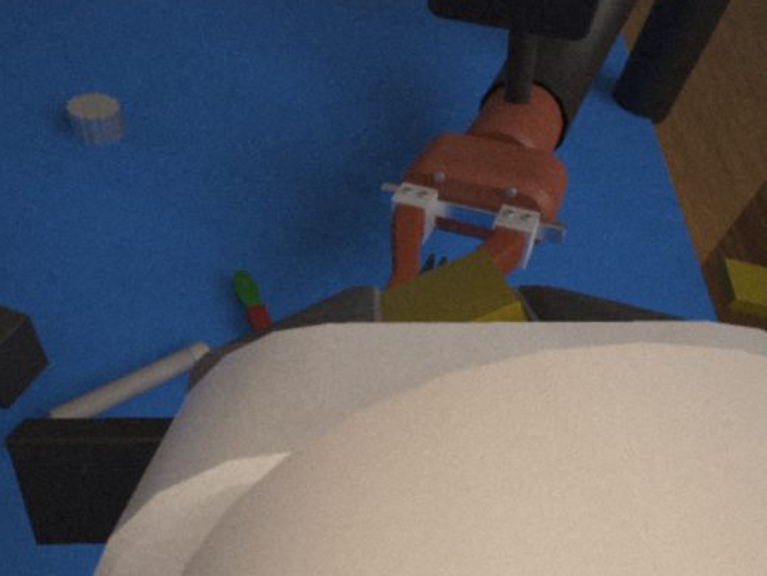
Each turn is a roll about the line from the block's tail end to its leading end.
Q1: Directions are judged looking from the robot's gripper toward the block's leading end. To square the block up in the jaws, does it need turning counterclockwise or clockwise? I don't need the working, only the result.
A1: clockwise
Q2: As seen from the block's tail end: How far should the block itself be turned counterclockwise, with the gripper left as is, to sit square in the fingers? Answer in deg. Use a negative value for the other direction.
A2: -25.2
